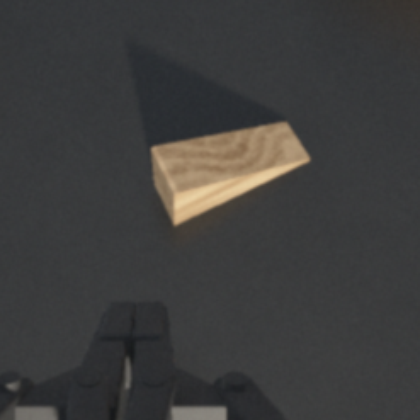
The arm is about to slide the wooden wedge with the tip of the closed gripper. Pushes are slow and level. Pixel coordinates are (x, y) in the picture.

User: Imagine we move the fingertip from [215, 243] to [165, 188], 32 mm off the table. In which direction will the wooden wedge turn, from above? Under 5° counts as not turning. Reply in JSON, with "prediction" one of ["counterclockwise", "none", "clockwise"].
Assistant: {"prediction": "clockwise"}
